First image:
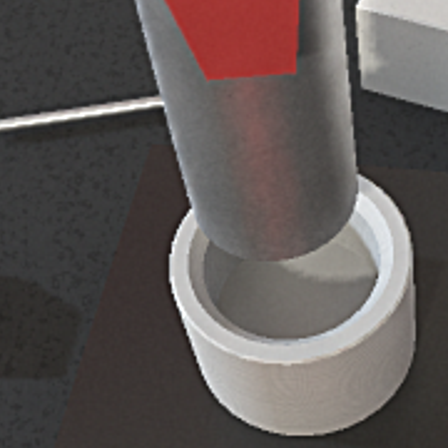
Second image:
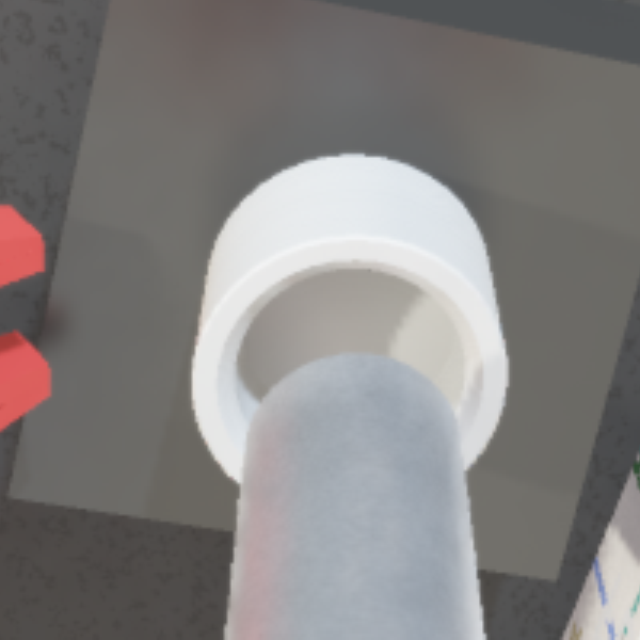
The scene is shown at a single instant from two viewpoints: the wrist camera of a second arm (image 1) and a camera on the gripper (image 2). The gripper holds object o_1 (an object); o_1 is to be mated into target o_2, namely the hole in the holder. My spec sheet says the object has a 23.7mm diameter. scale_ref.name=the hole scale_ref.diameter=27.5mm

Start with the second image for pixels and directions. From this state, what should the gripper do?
It's lined up and straight, so slide it straight in.
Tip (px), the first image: [274, 190]
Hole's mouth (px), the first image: [289, 254]
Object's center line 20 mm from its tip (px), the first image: [257, 97]
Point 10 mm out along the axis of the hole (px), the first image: [282, 217]
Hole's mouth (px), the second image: [351, 383]
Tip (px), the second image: [353, 452]
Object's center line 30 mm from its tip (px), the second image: [354, 621]
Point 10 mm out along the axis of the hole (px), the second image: [351, 426]
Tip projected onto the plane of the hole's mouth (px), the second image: [352, 379]
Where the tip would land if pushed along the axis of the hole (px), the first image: [286, 254]
